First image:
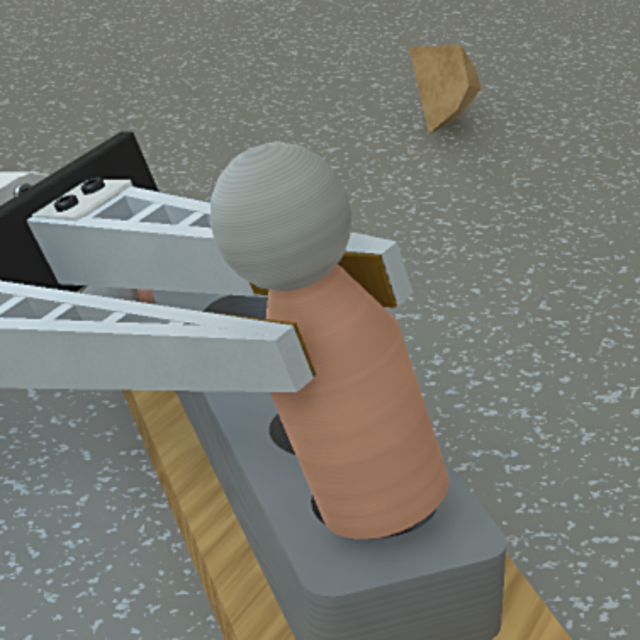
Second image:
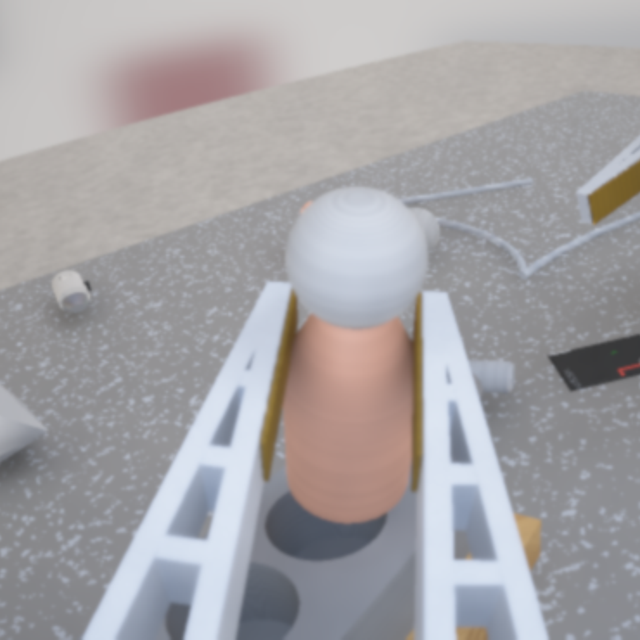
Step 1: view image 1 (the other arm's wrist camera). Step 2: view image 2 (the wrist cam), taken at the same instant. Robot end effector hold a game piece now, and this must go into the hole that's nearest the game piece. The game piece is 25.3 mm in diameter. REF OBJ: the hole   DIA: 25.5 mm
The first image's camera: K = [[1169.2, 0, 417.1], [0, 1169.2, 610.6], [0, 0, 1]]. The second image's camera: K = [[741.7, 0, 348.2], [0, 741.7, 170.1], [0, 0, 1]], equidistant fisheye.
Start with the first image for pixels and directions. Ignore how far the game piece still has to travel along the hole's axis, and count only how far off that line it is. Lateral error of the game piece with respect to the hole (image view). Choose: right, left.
Right
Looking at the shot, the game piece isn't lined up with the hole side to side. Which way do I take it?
Left
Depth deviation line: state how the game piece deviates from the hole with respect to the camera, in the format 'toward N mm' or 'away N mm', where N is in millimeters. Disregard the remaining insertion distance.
toward 8 mm
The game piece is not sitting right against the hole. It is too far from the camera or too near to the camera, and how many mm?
Too near to the camera, by 8 mm.
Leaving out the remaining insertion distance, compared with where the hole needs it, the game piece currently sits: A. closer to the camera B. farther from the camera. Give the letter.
A
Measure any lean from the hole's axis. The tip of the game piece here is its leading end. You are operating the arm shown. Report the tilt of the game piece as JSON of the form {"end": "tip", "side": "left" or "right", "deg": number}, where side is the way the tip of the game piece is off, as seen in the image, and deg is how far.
{"end": "tip", "side": "right", "deg": 16}
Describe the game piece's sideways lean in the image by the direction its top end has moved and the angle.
Left, 16°
